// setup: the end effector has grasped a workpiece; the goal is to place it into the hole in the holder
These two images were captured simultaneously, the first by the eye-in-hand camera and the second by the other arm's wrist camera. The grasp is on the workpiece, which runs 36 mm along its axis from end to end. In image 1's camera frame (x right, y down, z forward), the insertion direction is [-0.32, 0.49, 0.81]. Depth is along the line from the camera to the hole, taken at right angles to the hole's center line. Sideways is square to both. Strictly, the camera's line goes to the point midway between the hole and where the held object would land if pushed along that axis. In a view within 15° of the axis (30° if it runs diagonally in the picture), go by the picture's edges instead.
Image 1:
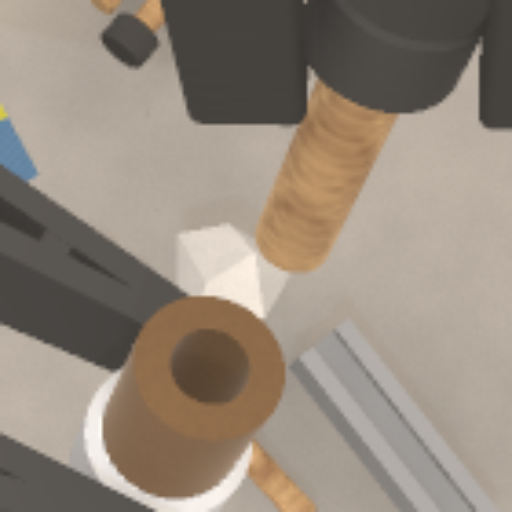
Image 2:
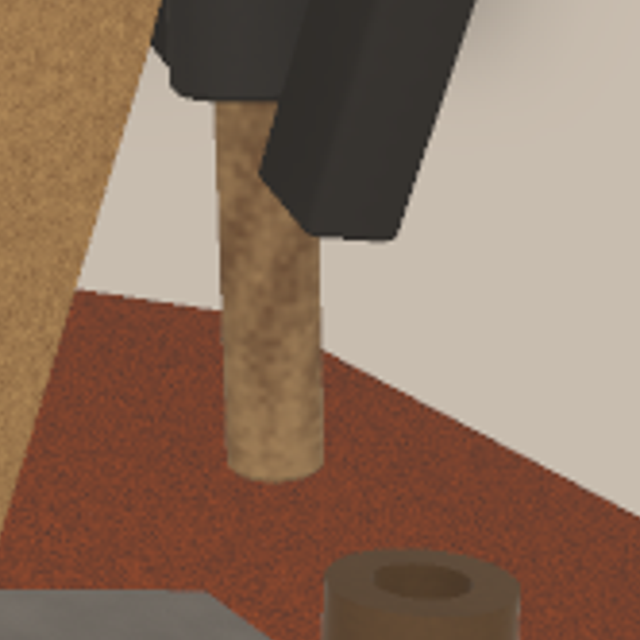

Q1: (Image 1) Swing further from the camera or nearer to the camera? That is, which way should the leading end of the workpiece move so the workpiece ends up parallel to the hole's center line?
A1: further
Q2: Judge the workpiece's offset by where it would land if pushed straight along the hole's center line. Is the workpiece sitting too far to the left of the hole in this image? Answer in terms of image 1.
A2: No
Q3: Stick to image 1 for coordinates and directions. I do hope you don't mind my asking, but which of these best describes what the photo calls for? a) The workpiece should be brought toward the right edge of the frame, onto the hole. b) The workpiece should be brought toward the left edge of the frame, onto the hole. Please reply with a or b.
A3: b
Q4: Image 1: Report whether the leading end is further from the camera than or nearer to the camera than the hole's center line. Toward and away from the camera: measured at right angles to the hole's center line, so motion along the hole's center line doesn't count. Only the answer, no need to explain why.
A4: further
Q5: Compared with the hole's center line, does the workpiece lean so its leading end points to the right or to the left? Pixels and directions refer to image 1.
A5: right
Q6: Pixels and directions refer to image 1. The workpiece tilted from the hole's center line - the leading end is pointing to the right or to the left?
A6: right
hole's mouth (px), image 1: x=210, y=366
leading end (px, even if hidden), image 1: x=291, y=242
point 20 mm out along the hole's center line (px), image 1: x=266, y=270
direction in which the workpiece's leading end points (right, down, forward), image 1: [-0.29, 0.57, 0.77]
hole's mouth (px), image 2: x=421, y=580
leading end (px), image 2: x=275, y=467
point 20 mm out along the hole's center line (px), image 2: x=435, y=316
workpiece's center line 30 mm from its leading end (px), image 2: x=263, y=61
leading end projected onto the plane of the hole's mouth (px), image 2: x=272, y=571
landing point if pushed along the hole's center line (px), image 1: x=269, y=280
